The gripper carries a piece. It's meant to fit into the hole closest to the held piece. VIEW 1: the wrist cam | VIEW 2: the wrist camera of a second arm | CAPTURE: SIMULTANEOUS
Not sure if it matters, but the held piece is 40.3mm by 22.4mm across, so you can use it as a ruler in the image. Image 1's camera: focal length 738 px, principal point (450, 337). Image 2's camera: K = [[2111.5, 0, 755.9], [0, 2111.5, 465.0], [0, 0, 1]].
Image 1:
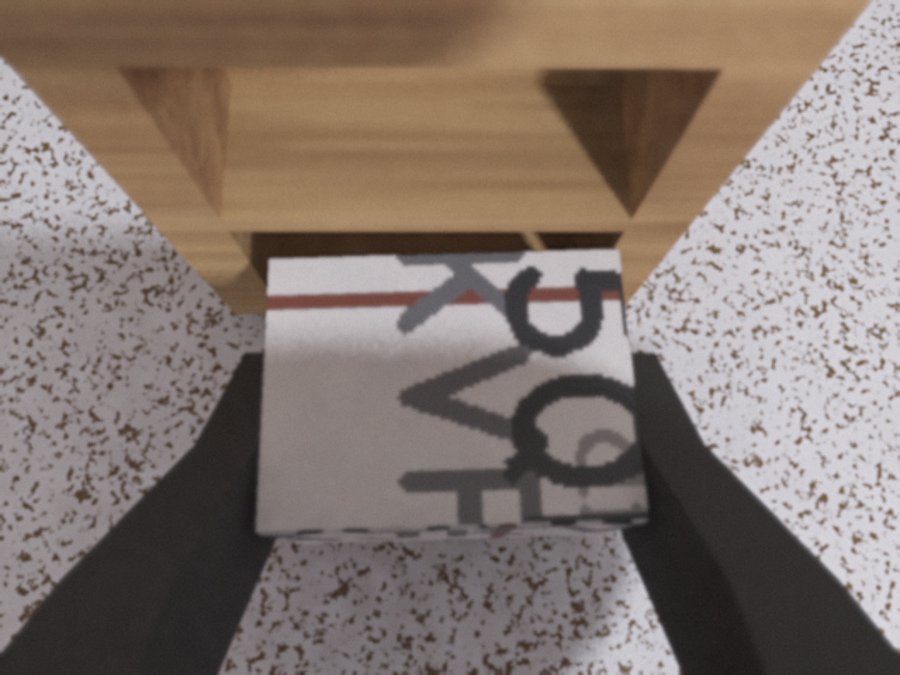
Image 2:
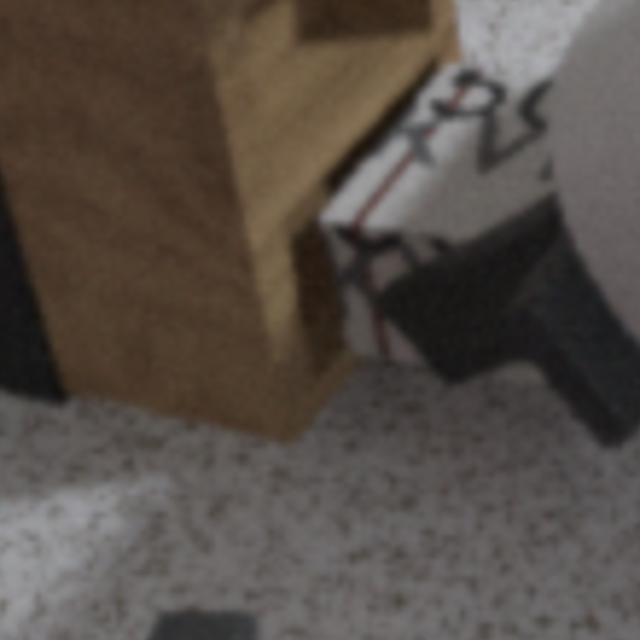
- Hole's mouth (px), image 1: (428, 272)
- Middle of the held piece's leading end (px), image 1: (445, 288)
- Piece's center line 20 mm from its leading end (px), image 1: (449, 441)
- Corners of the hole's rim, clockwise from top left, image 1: (228, 231), (624, 231), (580, 303), (278, 304)
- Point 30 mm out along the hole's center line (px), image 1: (428, 506)
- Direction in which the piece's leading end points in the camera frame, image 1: [-0.03, -0.95, 0.31]
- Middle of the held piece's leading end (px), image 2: (399, 204)
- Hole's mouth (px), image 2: (377, 214)
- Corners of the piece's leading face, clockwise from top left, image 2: (445, 63), (470, 193), (350, 352), (316, 218)
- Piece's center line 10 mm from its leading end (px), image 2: (462, 213)
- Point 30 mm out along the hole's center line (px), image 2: (571, 253)
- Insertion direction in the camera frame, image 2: [-0.94, -0.21, 0.27]
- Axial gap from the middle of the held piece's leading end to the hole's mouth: 2 mm
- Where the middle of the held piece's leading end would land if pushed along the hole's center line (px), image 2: (383, 201)
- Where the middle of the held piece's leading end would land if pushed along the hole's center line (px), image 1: (445, 270)
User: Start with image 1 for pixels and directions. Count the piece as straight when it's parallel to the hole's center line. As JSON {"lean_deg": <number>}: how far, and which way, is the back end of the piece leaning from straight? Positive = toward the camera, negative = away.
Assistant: {"lean_deg": 3}
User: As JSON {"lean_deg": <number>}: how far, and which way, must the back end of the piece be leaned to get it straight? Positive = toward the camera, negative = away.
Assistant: {"lean_deg": -3}
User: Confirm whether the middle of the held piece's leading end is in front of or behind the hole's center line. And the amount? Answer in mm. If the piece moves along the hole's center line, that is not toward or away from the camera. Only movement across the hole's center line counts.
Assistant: 1 mm in front
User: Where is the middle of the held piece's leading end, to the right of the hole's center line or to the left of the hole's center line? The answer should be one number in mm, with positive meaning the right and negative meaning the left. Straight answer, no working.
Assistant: 2
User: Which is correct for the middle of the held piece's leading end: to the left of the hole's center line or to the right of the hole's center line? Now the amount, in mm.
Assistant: 2 mm right
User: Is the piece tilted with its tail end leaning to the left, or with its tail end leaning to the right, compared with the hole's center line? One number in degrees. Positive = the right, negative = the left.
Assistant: 1
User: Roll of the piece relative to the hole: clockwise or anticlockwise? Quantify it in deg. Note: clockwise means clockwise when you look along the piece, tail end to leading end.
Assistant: 1° anticlockwise
